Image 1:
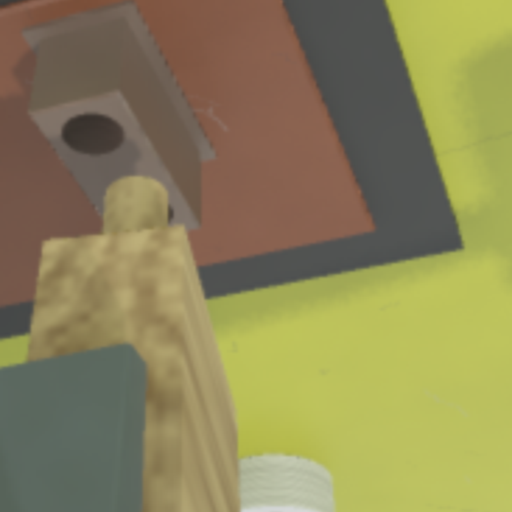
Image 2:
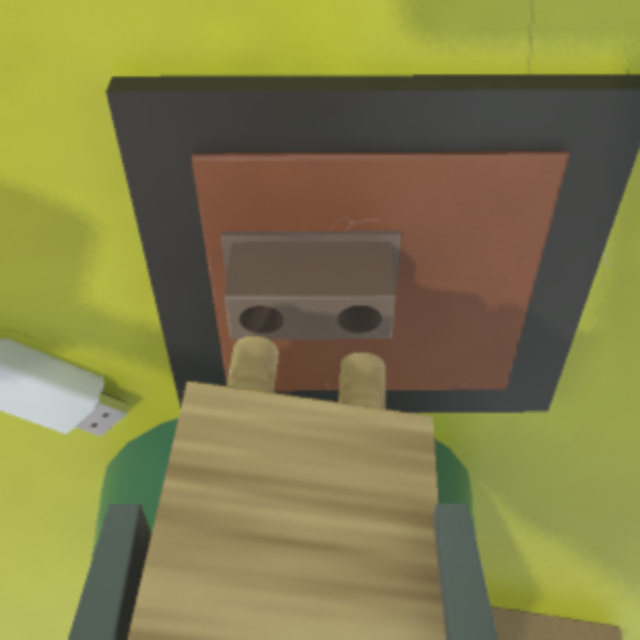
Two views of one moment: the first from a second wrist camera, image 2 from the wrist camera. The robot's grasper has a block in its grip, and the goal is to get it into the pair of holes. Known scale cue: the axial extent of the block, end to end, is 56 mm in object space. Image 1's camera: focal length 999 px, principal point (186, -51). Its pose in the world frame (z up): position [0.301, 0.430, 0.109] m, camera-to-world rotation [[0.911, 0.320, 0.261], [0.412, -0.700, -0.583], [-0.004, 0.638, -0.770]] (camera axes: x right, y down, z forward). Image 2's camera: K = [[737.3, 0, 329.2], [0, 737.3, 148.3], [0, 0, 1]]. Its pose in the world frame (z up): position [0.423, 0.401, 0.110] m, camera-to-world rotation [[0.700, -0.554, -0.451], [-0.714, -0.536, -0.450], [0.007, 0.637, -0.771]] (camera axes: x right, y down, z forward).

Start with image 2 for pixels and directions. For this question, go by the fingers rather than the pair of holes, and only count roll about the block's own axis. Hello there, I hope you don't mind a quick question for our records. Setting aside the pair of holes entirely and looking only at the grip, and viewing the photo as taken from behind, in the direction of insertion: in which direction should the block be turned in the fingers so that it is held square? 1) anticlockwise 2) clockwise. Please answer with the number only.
1

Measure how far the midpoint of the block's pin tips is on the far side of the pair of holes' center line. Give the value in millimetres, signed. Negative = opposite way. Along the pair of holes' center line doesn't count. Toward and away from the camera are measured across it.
-5.2

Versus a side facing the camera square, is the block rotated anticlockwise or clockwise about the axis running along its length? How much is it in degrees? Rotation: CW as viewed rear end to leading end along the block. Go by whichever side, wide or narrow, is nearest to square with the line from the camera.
5.9° clockwise

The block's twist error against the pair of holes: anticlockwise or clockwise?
The twist error is clockwise.

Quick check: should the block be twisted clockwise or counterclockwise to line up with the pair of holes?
counterclockwise

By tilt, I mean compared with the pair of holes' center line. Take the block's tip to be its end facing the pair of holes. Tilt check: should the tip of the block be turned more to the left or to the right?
left

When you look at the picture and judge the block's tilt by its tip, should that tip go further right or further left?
The tip should go further left.
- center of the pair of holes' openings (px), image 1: (119, 175)
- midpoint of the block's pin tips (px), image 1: (152, 240)
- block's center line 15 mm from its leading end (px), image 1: (148, 345)
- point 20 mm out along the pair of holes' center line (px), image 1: (110, 306)
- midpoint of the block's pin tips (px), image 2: (309, 355)
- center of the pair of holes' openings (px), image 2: (310, 319)
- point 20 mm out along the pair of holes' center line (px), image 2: (309, 416)
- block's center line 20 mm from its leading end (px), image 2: (300, 465)
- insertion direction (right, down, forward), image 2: [-0.01, -0.64, 0.77]
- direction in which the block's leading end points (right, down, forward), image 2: [0.05, -0.62, 0.78]
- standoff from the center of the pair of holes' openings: 11.6 mm
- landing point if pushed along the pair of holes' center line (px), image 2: (310, 302)
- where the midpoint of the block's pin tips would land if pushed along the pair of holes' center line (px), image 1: (154, 168)

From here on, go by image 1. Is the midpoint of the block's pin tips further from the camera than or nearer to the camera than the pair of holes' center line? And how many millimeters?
2.0 mm nearer

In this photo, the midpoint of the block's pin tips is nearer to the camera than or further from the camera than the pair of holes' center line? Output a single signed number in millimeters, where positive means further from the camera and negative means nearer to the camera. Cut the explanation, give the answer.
-2.0
